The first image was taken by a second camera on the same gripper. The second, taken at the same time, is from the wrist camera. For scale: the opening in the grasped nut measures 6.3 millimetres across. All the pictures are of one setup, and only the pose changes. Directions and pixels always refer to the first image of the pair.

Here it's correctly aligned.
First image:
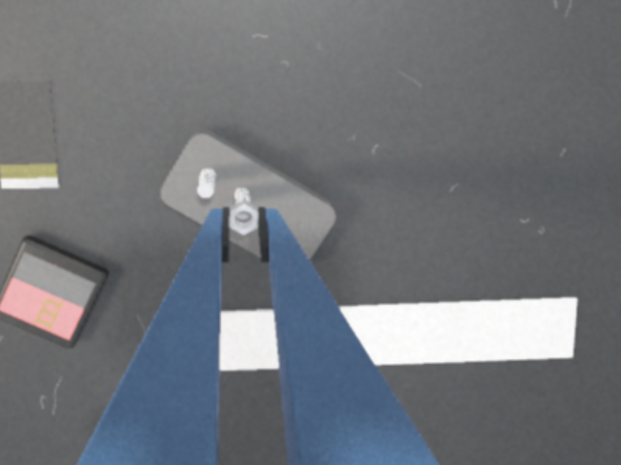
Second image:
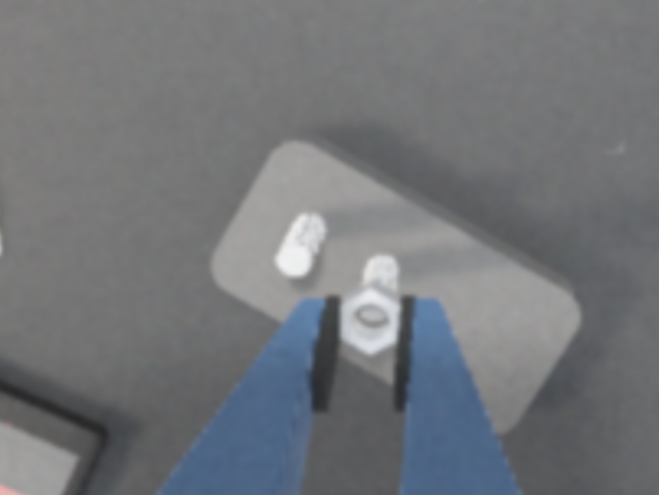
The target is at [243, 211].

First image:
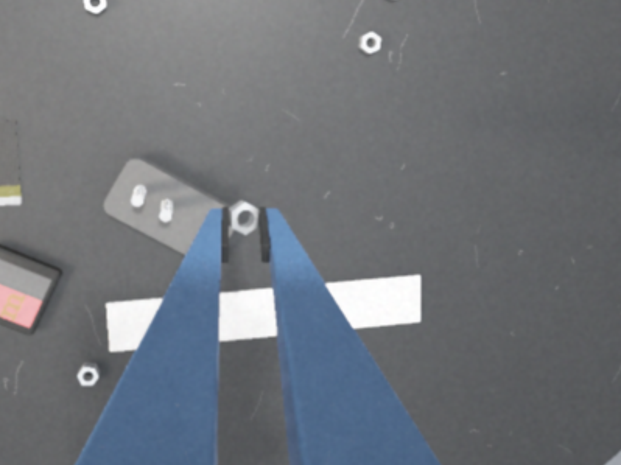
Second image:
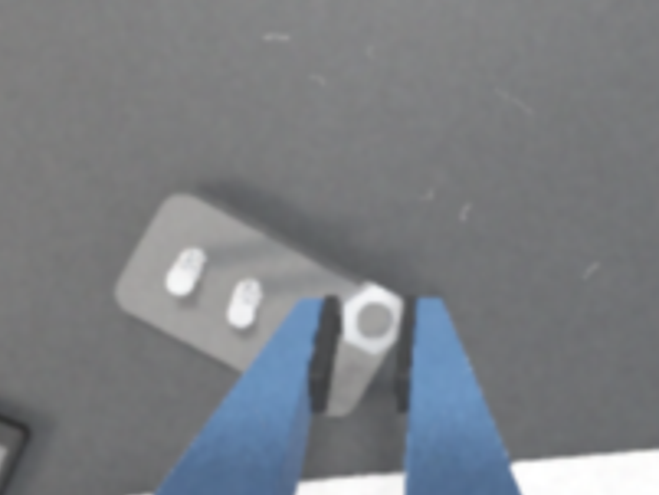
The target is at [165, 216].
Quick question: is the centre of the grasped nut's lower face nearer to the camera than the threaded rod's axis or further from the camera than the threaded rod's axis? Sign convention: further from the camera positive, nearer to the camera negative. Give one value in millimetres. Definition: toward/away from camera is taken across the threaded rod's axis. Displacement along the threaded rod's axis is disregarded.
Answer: -16.7
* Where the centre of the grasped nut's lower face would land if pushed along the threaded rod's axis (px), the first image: [224, 174]

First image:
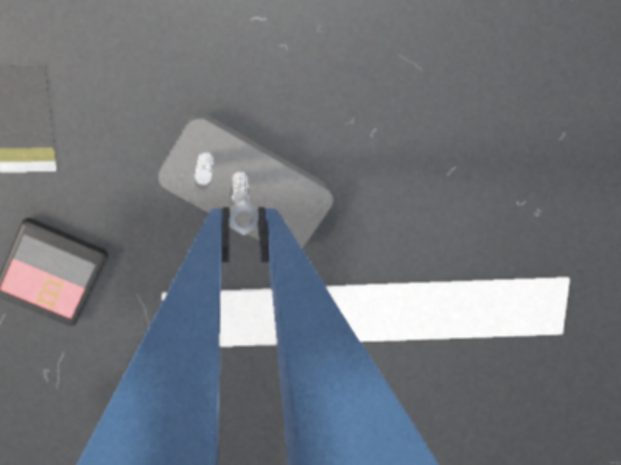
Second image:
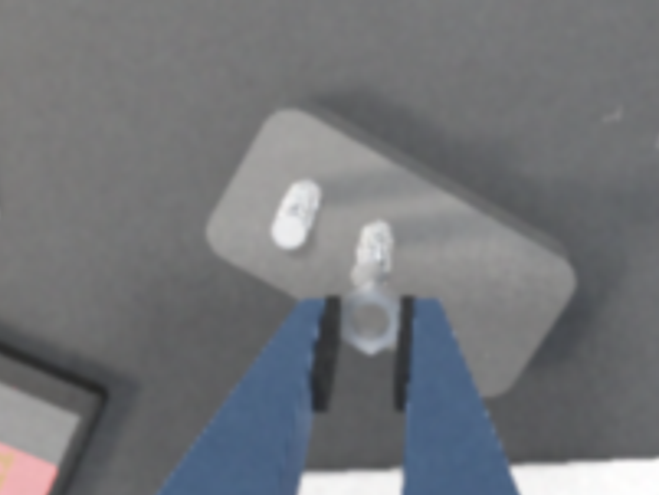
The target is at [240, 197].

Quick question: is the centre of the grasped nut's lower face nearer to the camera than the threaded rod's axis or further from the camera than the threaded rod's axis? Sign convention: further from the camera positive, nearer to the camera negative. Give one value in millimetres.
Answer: +4.7
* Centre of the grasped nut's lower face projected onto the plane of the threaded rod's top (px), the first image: [243, 209]

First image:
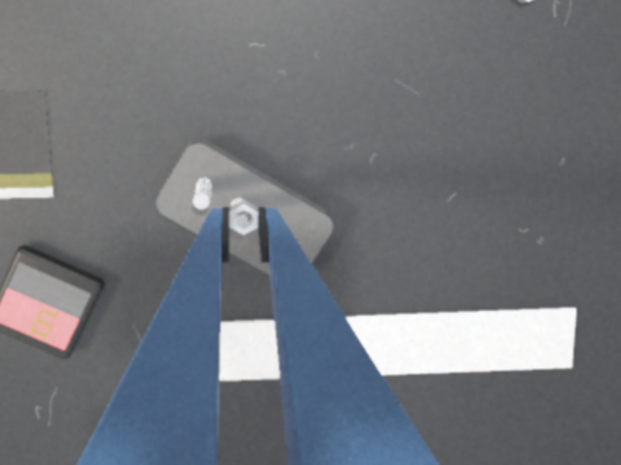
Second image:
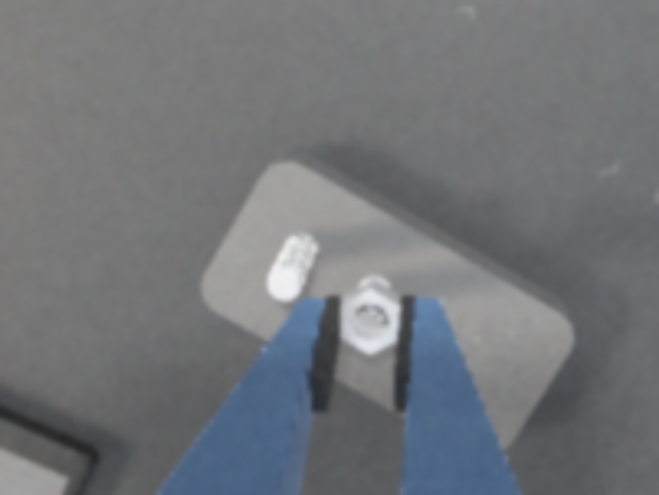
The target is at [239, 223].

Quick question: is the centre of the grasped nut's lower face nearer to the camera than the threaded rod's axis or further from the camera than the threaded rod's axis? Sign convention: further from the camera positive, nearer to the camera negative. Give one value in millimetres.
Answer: -3.3
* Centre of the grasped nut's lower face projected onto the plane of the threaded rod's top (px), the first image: [243, 214]

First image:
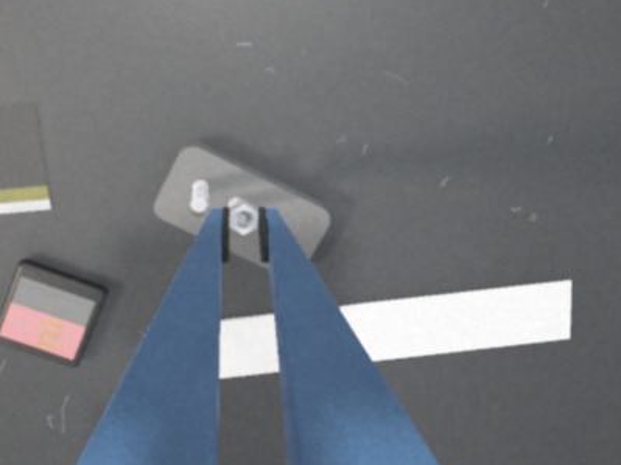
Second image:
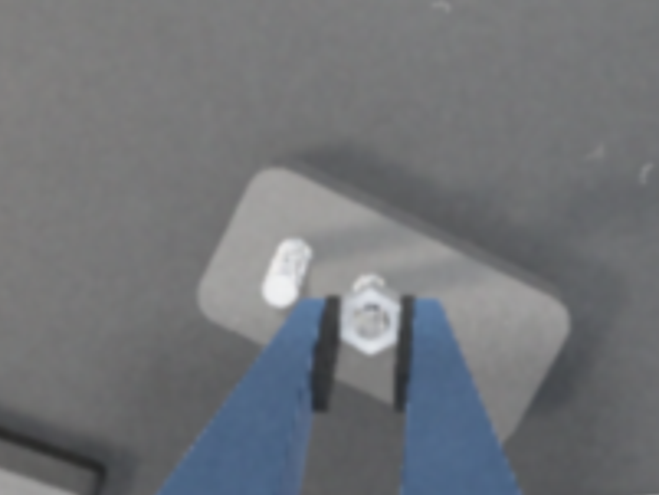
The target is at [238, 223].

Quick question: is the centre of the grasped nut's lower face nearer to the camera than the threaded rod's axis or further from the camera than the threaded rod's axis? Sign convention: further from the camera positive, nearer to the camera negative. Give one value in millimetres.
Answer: -3.8
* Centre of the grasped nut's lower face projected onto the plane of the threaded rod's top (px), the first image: [243, 212]
